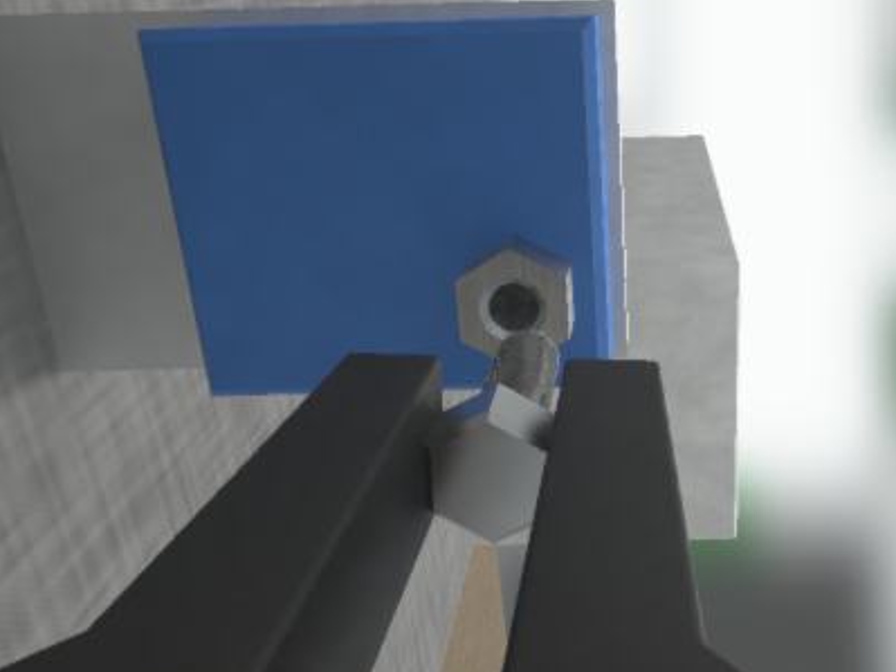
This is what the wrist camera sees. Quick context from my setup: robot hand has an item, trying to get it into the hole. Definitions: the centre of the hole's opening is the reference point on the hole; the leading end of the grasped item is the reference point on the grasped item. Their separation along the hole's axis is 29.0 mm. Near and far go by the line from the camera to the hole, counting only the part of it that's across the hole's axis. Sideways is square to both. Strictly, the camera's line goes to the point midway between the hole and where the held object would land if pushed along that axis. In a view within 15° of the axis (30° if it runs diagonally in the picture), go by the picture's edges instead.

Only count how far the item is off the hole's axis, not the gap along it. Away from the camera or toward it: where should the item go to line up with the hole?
Away from it
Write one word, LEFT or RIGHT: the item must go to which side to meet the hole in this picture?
LEFT
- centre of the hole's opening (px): (513, 310)
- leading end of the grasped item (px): (528, 357)
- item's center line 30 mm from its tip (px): (492, 476)
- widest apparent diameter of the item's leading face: 61 px
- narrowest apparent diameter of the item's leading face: 56 px
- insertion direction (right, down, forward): [-0.01, -0.33, 0.94]
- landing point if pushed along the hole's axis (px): (550, 287)
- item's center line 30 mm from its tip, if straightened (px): (491, 476)
